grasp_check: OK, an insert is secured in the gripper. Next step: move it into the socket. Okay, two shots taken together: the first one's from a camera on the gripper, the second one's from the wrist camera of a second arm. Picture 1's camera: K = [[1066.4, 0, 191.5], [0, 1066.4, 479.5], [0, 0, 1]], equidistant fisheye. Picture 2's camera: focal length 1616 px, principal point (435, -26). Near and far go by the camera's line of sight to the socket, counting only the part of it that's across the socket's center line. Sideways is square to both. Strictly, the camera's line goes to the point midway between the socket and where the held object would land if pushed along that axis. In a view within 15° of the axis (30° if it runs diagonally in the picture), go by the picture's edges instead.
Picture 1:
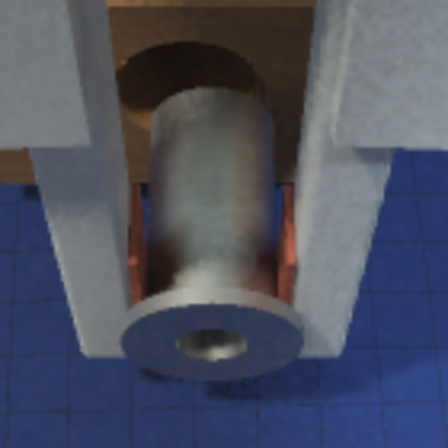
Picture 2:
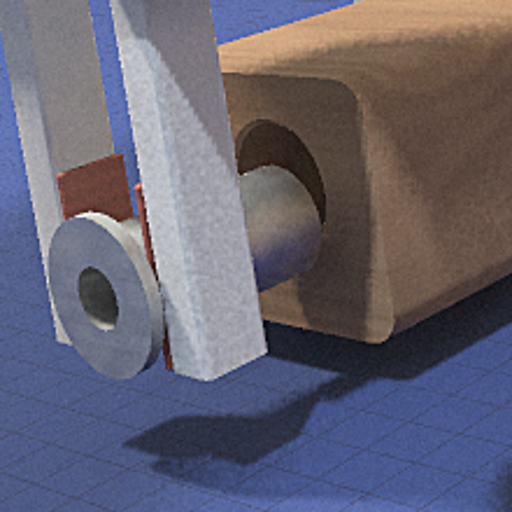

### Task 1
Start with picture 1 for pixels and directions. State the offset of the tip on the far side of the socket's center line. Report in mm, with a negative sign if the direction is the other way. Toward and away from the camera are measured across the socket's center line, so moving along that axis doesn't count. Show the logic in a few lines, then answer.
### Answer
Picture 1: tip at (211, 124), socket at (187, 91)
Picture 2: tip at (282, 219), socket at (277, 186)
Let g be the gap along the axis, d the offset away from picture 1's camera, and s the offset to the right in picture 1
s ≈ 3.1 mm
In picture 1 it looks 4.3 mm out along the axis: 0.78 g + 0.62 d - 0.01 s = 4.3
In picture 2 it looks 4.5 mm across the axis (down is positive): 0.94 d + 0.34 s = 4.5
Solving: g = 2.6 mm, d = 3.7 mm
So: +3.7

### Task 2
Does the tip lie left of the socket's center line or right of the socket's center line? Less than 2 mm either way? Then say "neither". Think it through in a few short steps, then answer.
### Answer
Tip at (211, 124), socket at (187, 91)
Gap along the axis ≈ 2.6 mm
Pushed straight in, it lands at (211, 109)
Its miss has a component of 24.4 px right
Scale that way ≈ 7.8 px/mm
Offset = 24.4 / 7.8 = 3.1 mm
So: Right

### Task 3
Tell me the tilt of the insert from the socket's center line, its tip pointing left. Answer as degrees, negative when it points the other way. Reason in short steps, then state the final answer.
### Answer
Tip at (211, 124)
30 mm back along its center line: (212, 333)
If it were straight, that would be at (212, 333)
The difference has a component of 0.0 px right
At about 8.63 px/mm, that's 0.0 / 8.63 = 0.0 mm
Its rear end leans asin(0.0 / 30) = 0° that way
So: 0
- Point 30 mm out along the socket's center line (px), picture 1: (184, 298)
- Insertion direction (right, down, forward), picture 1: [0.01, -0.95, 0.30]
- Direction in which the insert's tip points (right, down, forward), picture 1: [0.01, -0.95, 0.30]
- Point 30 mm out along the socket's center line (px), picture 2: (104, 256)
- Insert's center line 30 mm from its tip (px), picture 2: (107, 294)
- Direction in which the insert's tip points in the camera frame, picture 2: [0.67, -0.20, 0.72]
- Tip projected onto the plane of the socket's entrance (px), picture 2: (295, 214)
